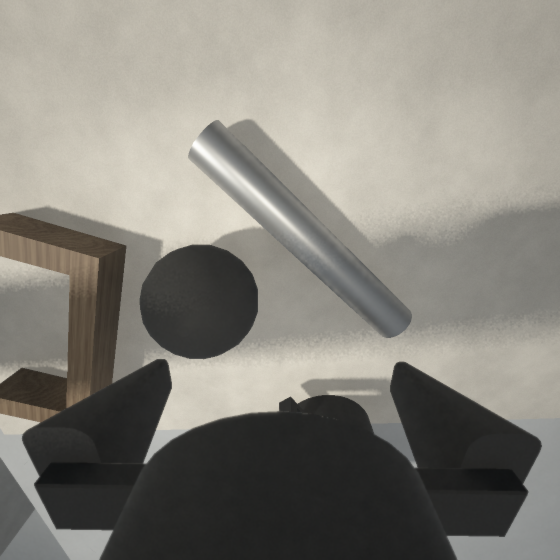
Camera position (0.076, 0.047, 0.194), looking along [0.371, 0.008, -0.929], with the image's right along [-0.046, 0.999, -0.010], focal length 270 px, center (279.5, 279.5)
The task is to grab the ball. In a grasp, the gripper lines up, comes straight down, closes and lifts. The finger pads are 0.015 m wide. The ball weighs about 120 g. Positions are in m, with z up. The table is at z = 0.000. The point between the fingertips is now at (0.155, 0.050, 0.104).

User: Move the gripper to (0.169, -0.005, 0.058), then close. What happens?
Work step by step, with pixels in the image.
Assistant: Open fingertips: (110, 335) and (265, 336)
Their height above the table: 0.058 m
Way in: clear.
The fingers overlap it by 0.014 m from their tips.
They meet a corner or a slope.
That's too steep for friction to hold.
Answer: It slips out of the fingers as they lift.
